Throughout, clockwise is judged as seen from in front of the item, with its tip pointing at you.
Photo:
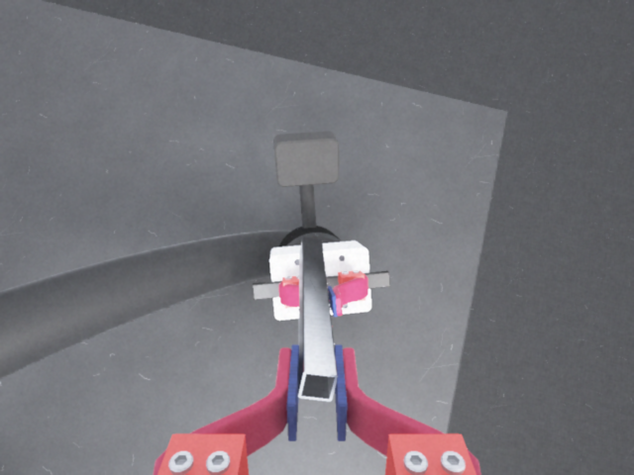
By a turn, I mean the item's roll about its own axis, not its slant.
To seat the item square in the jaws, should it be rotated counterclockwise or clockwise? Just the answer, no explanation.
clockwise
